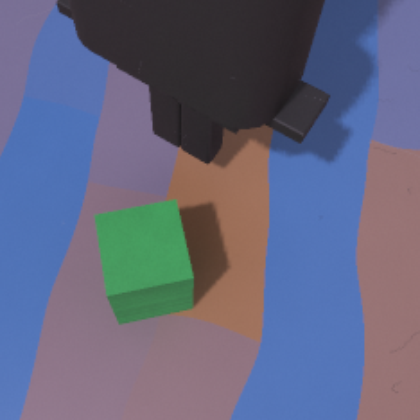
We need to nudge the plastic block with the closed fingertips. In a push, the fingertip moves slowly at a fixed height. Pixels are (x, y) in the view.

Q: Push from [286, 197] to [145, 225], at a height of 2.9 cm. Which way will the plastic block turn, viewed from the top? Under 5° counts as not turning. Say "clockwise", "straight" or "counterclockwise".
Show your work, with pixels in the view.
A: In the view, it goes mostly left.
The center of mass is at [146, 264]. Projected to the push's height, it's at [145, 257].
The push's line passes above the center of mass.
Pushing left, above the center of mass, turns it counterclockwise.
Answer: counterclockwise
